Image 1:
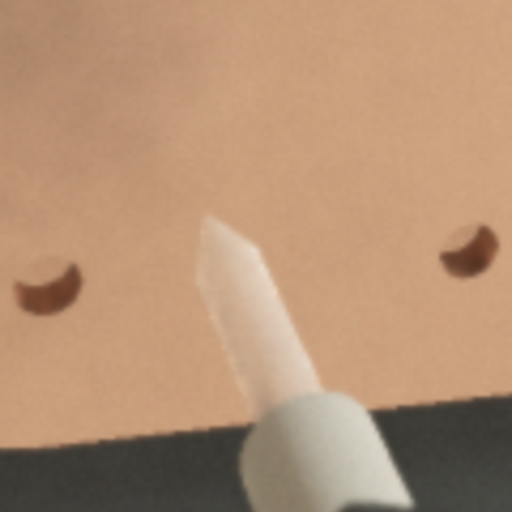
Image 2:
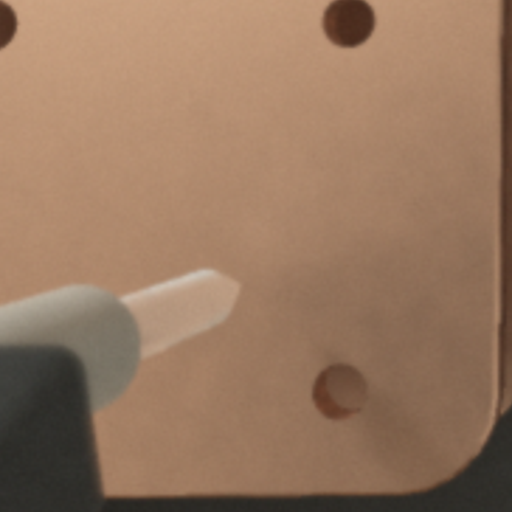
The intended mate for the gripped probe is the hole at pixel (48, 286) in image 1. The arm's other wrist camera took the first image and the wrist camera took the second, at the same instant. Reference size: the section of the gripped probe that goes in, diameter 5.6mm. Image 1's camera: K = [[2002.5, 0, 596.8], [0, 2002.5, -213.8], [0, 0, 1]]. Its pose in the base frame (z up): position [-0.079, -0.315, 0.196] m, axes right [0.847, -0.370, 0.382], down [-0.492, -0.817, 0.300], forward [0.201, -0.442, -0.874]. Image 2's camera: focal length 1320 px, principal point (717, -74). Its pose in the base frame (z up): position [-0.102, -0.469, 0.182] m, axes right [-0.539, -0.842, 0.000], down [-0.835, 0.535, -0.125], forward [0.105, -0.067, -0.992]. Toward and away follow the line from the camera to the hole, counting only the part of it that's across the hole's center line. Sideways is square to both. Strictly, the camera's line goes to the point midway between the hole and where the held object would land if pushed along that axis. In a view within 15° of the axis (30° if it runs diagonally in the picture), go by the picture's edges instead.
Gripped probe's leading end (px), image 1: (207, 219)
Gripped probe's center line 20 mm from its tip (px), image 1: (259, 339)
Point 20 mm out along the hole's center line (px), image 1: (82, 410)
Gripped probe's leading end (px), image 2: (236, 286)
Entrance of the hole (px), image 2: (339, 392)
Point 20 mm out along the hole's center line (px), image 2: (281, 438)
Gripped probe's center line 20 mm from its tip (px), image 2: (158, 317)
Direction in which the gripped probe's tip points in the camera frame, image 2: [0.00, 0.13, 0.99]
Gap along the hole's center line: 6.8 mm
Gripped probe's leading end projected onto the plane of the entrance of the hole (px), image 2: (258, 277)
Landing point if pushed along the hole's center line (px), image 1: (192, 184)

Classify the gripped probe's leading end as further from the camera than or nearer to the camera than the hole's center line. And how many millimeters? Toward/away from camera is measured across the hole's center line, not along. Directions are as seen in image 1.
Nearer, 4.5 mm

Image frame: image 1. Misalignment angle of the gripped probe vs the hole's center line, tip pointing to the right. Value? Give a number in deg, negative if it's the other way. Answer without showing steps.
0
